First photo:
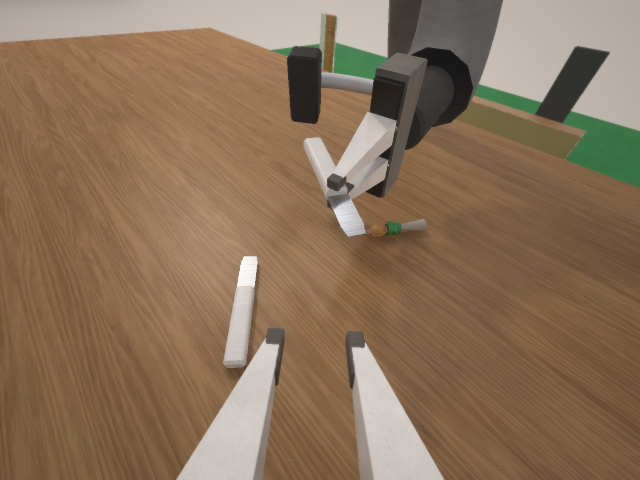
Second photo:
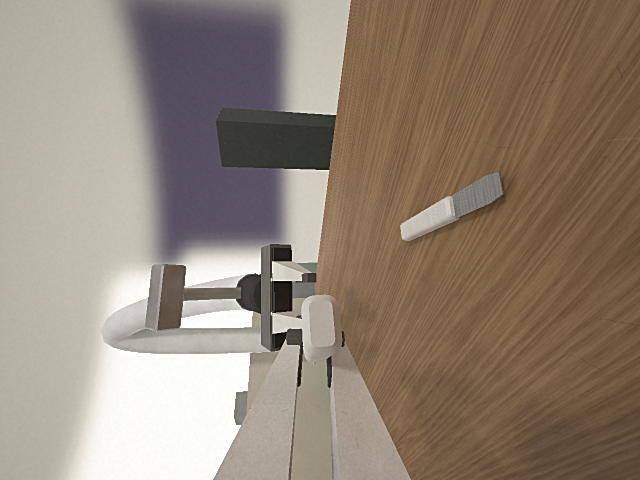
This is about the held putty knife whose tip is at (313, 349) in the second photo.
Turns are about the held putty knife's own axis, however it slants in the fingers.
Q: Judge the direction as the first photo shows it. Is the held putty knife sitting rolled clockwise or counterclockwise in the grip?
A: Clockwise
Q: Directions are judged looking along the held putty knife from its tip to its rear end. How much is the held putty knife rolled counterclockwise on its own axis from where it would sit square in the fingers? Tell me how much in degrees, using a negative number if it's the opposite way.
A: -6
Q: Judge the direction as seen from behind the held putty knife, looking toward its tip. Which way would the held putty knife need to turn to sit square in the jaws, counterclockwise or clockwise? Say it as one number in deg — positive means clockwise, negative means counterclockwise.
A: 6
